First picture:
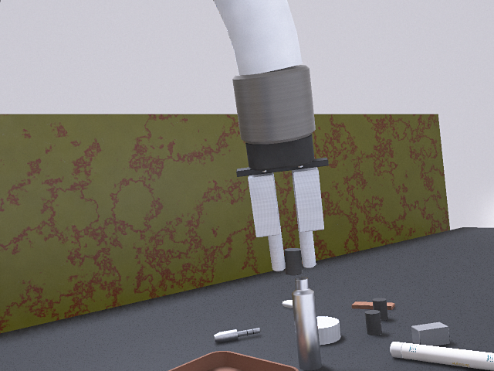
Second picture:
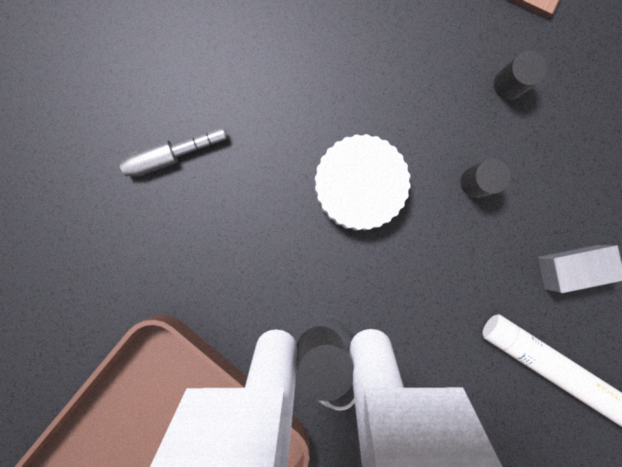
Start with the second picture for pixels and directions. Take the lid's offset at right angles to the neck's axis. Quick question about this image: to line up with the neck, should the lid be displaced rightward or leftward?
It should be displaced rightward.
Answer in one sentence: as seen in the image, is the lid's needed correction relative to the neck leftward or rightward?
Its needed correction is rightward.
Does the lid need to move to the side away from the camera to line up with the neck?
Yes
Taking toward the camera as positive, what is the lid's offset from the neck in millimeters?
16.2 mm
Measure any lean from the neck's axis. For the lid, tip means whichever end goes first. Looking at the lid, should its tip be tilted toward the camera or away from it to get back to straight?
away
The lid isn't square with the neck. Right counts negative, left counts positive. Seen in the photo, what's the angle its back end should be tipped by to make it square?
3°
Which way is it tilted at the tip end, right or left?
left
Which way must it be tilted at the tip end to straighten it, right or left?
right
